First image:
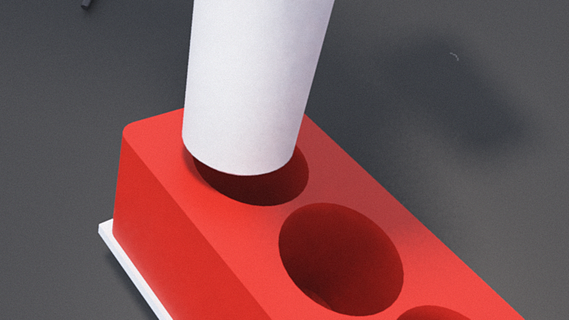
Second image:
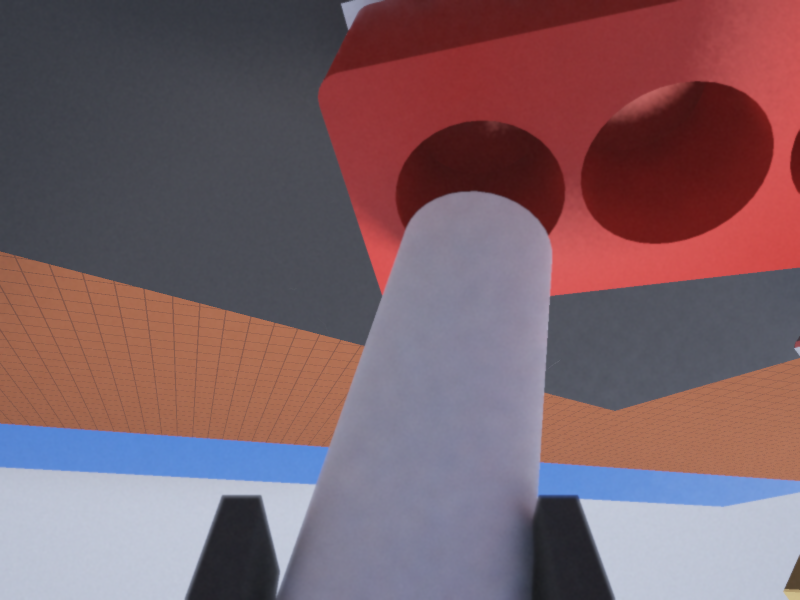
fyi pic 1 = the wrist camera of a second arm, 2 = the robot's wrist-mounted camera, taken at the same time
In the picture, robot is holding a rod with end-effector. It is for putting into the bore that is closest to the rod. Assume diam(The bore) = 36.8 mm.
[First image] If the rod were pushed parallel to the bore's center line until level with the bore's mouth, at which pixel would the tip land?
(231, 163)
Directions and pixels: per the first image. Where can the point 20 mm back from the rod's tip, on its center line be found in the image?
(249, 83)
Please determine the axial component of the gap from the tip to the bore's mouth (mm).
8.4 mm
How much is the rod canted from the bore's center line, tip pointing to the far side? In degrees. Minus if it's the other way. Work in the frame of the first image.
-4
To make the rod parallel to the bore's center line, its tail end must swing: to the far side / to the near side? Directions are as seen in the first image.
near side
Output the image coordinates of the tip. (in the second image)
(476, 249)
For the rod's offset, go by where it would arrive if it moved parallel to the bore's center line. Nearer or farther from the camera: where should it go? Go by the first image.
farther
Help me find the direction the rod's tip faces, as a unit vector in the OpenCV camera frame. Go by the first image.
[-0.20, 0.76, 0.62]
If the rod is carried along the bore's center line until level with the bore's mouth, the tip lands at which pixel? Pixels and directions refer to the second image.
(476, 227)
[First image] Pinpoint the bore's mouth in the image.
(252, 159)
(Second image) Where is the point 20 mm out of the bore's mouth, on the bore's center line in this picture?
(479, 254)
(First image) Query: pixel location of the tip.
(238, 143)
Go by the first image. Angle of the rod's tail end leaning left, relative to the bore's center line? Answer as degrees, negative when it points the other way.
6
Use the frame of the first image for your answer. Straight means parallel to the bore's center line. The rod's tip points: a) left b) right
b
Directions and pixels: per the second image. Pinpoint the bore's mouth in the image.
(478, 200)
